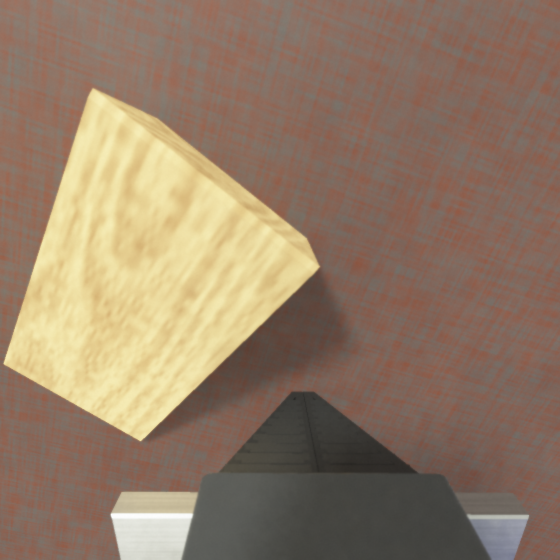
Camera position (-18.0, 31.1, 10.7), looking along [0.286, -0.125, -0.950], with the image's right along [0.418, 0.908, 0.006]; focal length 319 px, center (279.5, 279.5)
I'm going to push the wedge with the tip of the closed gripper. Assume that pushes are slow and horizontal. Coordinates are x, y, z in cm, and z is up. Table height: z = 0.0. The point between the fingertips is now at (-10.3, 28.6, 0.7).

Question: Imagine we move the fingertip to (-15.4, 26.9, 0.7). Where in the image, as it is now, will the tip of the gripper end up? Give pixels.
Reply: (196, 303)

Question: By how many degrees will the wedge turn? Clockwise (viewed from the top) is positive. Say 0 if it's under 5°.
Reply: 0

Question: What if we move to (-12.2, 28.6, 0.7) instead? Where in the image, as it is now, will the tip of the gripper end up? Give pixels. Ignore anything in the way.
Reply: (282, 360)

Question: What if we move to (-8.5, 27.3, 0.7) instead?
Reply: (291, 444)

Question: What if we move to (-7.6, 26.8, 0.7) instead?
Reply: (288, 465)
